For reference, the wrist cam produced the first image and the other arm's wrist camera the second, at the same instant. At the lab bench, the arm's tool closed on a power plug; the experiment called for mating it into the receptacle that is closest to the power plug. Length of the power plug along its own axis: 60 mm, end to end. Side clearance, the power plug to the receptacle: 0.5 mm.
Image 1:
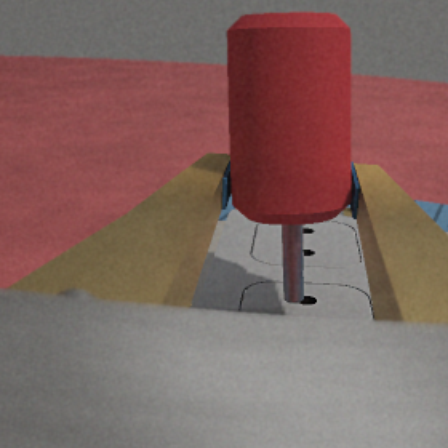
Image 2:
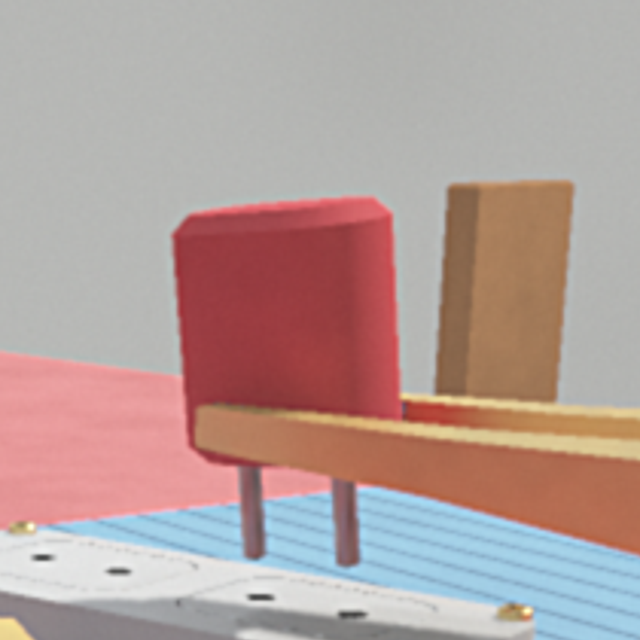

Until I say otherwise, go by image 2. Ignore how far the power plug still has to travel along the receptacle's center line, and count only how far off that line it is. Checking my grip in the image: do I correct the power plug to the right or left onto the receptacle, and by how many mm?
Right, 1.2 mm
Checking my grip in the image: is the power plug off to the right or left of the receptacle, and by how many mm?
Left, 1.2 mm
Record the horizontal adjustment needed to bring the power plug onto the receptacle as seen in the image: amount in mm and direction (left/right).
1.2 mm right
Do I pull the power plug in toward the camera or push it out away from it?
Push it out away from the camera, 3.1 mm.
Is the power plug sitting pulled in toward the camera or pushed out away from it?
Pulled in toward the camera, 3.1 mm.
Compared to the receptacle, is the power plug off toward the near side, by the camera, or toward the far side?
Toward the near side, 3.1 mm.
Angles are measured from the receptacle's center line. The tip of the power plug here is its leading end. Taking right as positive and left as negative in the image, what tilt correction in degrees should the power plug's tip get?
-6°
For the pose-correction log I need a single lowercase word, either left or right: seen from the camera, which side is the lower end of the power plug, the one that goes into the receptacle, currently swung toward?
right
